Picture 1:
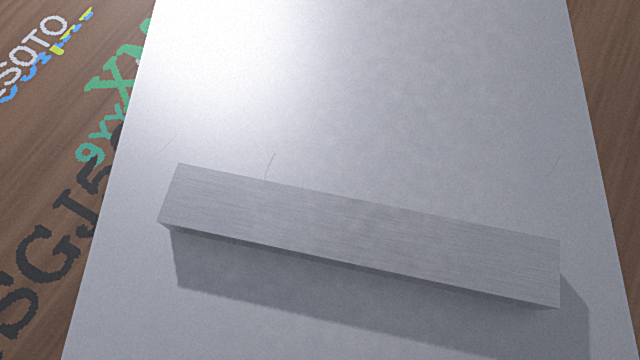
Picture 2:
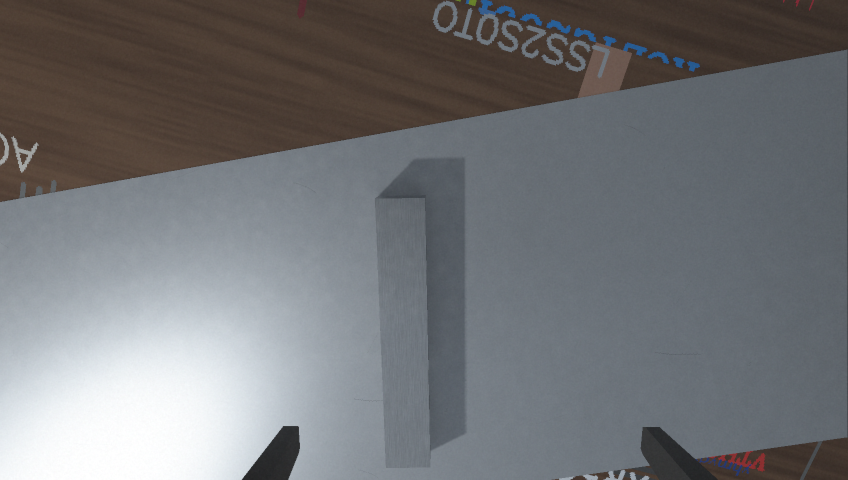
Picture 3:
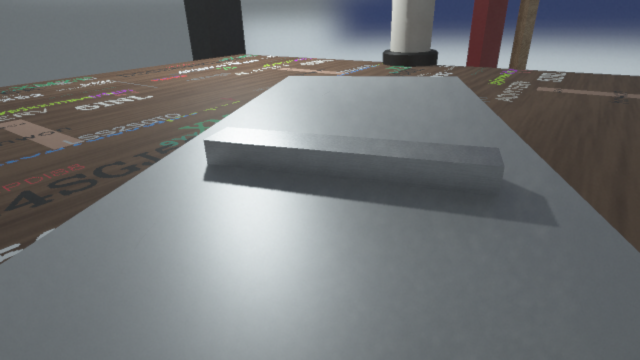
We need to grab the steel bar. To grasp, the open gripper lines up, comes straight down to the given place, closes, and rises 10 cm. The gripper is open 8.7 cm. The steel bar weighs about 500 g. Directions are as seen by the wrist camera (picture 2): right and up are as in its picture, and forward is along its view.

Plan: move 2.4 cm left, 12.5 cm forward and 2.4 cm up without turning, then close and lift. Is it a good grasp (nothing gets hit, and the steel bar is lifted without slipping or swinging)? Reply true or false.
false

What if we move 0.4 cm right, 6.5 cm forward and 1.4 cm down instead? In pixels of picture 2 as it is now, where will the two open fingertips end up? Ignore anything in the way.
(354, 401) and (573, 401)

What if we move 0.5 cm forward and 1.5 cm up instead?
(304, 372) and (632, 372)

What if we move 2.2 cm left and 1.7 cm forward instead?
(238, 412) and (536, 412)

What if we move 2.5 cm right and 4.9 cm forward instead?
(405, 378) and (646, 378)

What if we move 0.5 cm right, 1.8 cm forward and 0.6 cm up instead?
(333, 390) and (631, 391)

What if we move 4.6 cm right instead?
(480, 436) and (824, 437)

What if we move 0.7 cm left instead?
(272, 436) and (614, 437)
